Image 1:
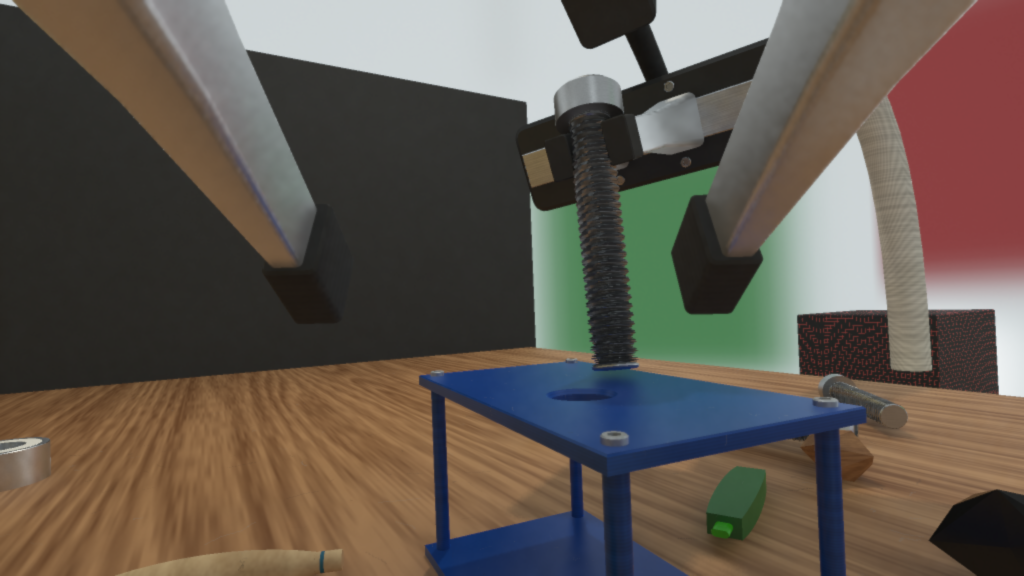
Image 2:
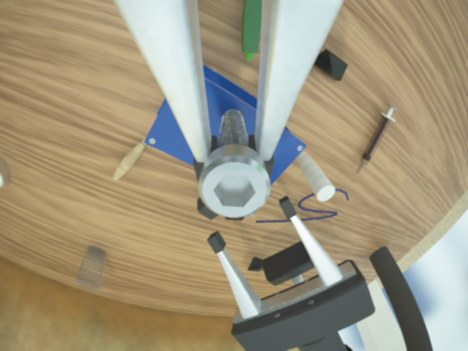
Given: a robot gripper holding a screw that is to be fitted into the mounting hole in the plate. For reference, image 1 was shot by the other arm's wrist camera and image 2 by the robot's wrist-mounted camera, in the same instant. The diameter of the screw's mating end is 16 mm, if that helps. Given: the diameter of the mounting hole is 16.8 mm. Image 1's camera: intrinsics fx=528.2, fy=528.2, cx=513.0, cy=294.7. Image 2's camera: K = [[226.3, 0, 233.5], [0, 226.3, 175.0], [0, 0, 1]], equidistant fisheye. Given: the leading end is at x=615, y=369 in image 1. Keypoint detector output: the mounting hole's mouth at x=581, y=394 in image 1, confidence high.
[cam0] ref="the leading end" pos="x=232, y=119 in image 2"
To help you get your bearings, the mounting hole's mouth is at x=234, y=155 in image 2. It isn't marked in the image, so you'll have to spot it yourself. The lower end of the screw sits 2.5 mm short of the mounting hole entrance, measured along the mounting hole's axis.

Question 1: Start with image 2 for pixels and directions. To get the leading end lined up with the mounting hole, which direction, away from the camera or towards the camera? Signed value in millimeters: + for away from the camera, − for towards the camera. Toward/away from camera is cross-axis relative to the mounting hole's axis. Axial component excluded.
32.8
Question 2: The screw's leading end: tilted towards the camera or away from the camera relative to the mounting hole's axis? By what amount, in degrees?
10° away
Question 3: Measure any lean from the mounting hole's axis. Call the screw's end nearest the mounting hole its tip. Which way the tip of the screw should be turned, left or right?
It should be turned to the left.
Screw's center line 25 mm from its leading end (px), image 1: x=607, y=294
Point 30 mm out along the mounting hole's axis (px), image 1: x=576, y=284
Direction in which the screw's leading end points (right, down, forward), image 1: [0.07, 0.98, -0.21]
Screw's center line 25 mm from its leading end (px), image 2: x=232, y=128
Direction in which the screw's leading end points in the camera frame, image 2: [-0.01, -0.47, 0.88]
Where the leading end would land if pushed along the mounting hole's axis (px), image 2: x=232, y=117
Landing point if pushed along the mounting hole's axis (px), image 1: x=616, y=376
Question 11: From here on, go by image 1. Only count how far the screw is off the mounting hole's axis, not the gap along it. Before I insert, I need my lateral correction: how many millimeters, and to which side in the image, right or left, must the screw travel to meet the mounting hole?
10.4 mm, left
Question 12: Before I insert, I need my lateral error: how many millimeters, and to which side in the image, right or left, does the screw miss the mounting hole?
10.4 mm, right
